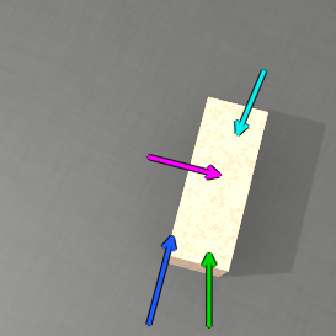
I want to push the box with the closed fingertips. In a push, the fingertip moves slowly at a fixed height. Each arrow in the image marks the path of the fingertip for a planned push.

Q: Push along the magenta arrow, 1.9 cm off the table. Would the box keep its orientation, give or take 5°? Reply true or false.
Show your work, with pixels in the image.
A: The push goes from (149, 157) to (218, 174).
In the image, it goes mostly right.
The center of mass is at (213, 190).
The push's line passes above the center of mass.
Pushing right, above the center of mass, turns it clockwise.
Answer: false
